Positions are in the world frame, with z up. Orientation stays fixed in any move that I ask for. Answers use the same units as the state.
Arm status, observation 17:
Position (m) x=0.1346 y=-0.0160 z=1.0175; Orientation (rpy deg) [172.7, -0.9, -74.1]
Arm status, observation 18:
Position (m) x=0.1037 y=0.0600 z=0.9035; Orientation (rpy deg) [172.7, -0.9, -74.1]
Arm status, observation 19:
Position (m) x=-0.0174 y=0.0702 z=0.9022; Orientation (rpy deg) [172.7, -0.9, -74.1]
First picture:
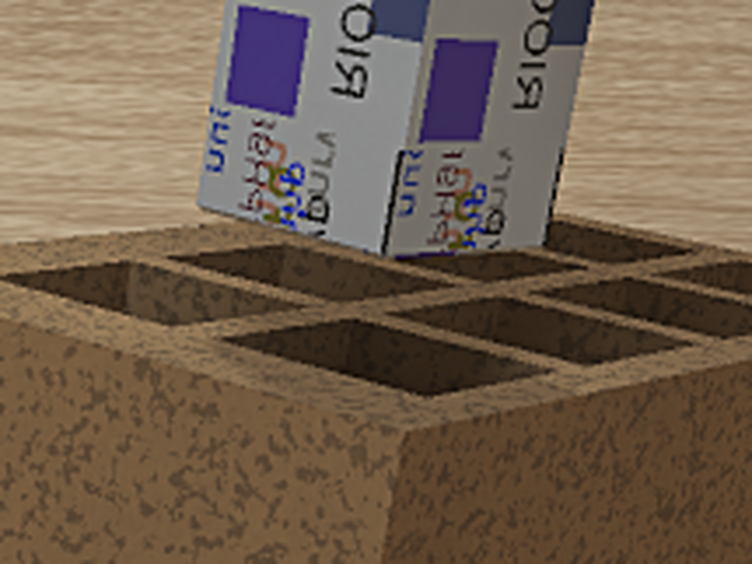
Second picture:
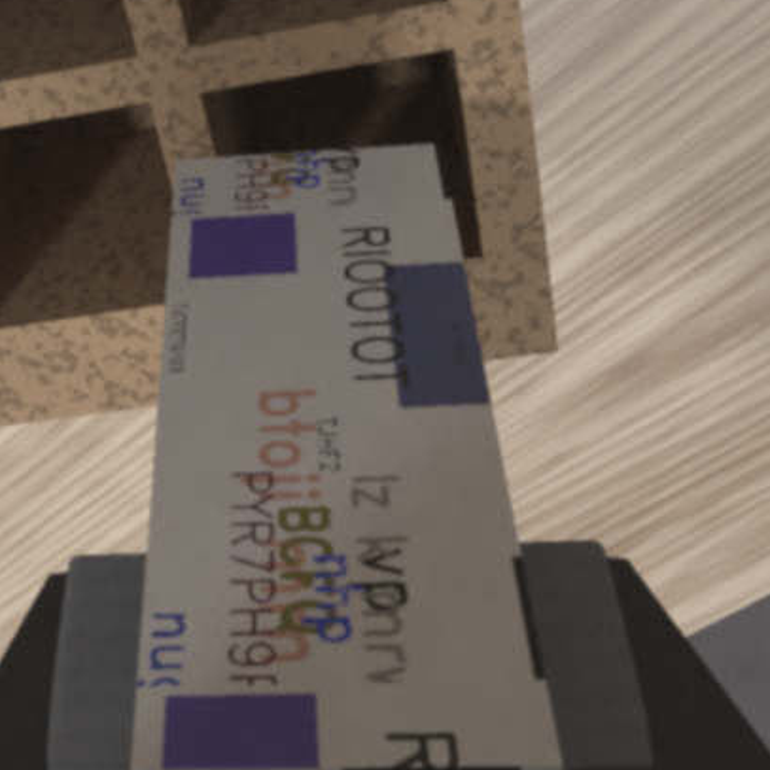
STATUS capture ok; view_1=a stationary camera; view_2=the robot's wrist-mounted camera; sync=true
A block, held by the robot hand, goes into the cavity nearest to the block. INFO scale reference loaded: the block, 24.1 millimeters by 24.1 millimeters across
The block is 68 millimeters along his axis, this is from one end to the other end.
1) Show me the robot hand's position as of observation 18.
x=0.1037 y=0.0600 z=0.9035
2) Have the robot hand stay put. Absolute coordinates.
x=-0.0174 y=0.0702 z=0.9022
